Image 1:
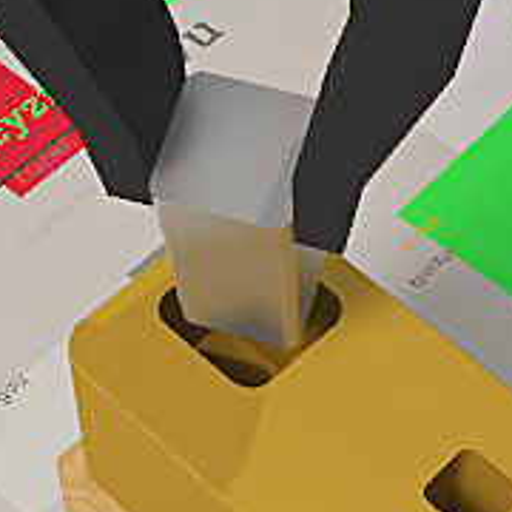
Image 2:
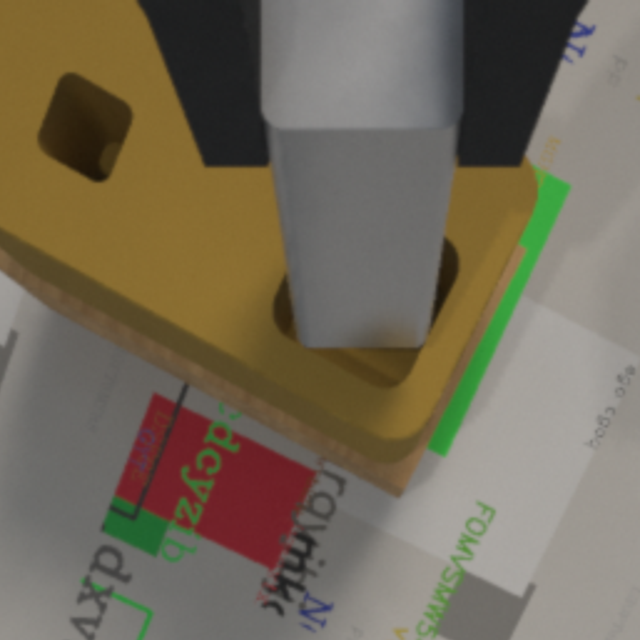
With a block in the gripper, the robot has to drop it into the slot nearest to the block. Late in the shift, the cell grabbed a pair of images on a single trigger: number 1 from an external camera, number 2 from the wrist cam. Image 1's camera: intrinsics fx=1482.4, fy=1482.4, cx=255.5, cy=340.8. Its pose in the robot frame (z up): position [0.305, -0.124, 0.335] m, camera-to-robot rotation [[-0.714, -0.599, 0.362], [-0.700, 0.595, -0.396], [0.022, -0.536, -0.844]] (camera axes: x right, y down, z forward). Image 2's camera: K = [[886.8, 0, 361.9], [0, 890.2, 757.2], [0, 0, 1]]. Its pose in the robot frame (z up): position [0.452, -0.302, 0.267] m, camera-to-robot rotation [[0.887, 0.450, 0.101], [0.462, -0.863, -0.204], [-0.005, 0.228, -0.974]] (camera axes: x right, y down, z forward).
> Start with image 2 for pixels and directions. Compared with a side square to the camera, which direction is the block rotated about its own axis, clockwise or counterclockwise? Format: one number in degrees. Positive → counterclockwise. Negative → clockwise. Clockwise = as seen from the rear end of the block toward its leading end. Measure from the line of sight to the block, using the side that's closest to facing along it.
0

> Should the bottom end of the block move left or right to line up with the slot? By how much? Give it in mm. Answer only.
right, 0.6 mm

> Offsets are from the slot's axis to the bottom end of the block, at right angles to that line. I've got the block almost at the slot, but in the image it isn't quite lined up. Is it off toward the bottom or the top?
bottom

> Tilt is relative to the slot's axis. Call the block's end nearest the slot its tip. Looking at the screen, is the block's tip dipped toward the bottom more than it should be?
Yes

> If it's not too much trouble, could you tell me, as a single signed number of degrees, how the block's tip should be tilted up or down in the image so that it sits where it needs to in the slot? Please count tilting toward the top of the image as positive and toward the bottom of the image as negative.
+13°

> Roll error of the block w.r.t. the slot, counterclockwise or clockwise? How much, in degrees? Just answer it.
counterclockwise, 28°

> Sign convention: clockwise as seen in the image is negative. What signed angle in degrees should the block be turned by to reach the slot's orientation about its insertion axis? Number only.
-28
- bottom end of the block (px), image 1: [255, 280]
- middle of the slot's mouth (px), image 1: [250, 308]
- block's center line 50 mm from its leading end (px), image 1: [241, 175]
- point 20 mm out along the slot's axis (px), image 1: [252, 254]
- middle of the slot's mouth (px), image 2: [365, 288]
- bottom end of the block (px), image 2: [362, 281]
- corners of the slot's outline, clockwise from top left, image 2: [331, 170], [470, 251], [397, 399], [262, 323]
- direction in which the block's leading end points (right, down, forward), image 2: [0.00, 0.00, 1.00]
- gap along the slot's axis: 9.3 mm
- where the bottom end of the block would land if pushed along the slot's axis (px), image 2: [362, 294]
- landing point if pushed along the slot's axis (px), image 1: [254, 304]
